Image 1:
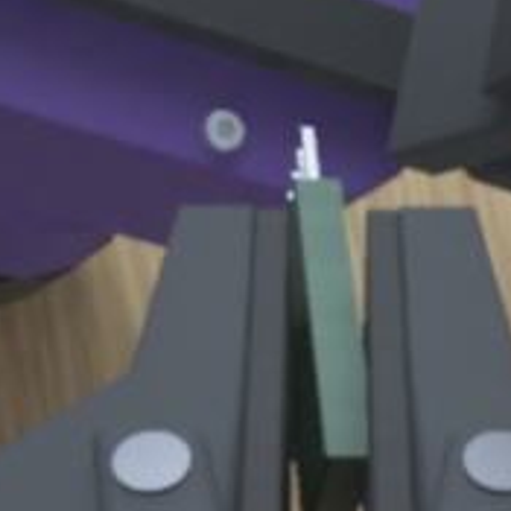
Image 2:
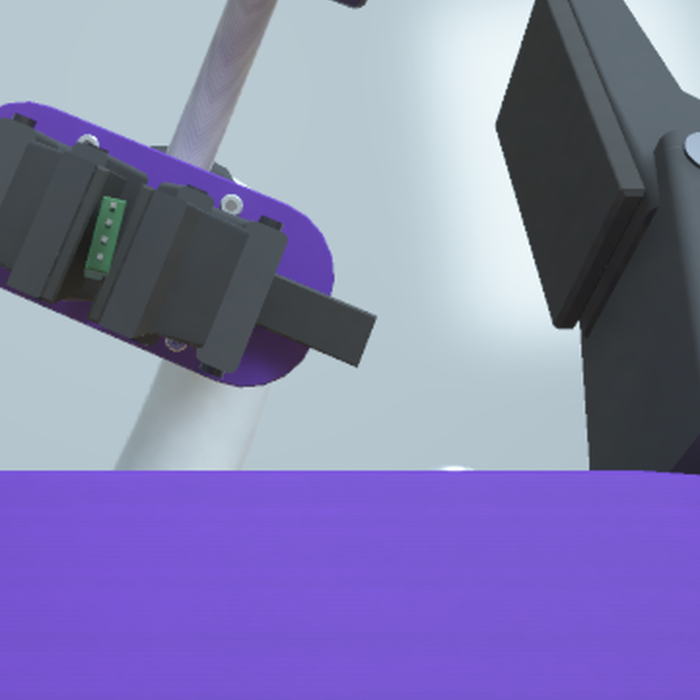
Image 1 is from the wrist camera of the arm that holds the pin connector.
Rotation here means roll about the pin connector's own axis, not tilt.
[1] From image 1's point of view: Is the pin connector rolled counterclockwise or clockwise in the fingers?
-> clockwise

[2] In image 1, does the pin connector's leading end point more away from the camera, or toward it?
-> away
